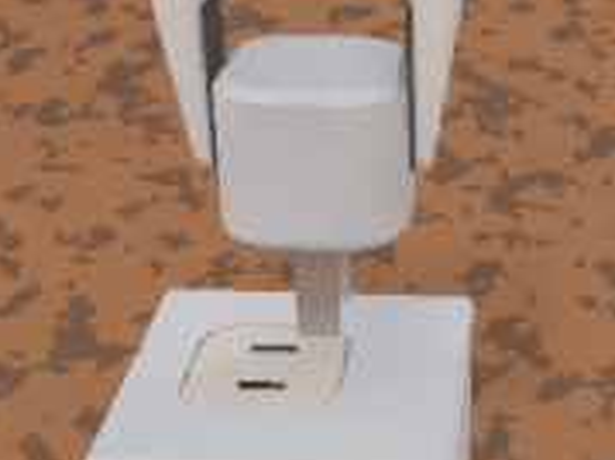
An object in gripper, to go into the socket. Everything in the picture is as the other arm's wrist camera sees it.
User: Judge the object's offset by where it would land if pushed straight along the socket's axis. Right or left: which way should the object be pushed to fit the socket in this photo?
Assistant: It should be pushed to the left.
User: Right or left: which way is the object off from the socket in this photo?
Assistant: It's off to the right.
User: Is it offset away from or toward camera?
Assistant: Toward
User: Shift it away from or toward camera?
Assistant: Away
